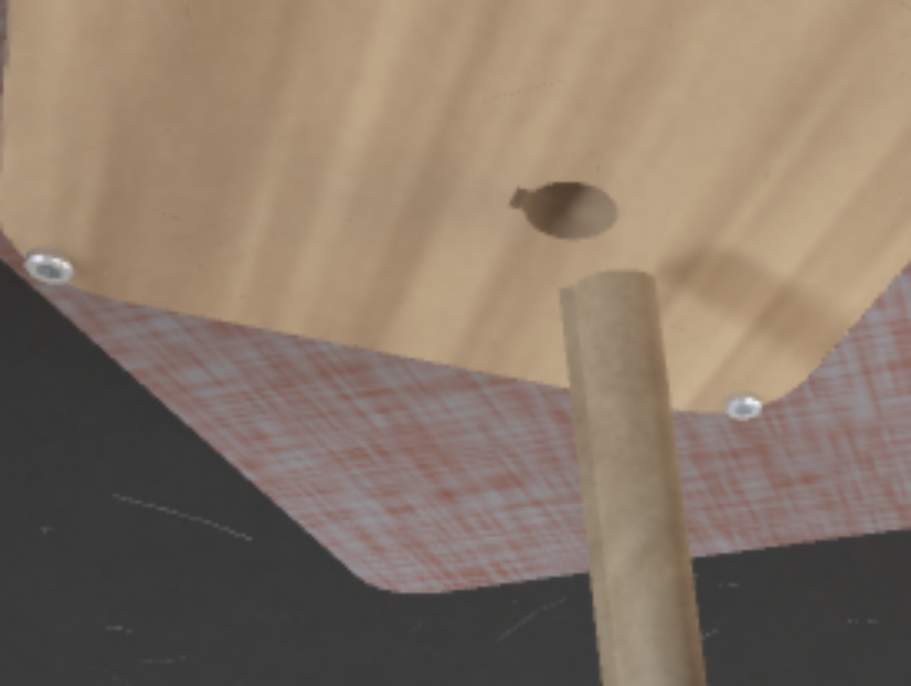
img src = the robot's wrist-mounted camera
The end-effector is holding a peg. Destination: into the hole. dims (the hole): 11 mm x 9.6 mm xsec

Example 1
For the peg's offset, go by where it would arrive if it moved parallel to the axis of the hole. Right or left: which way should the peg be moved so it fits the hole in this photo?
left

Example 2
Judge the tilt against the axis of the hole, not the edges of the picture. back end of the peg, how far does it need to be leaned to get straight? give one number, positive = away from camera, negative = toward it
-14°

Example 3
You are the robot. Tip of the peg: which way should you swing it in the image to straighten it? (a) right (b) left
a

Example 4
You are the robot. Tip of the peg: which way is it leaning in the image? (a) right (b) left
b

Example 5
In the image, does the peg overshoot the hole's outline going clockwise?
No.

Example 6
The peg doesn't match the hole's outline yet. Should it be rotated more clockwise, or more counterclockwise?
It should be rotated more clockwise.
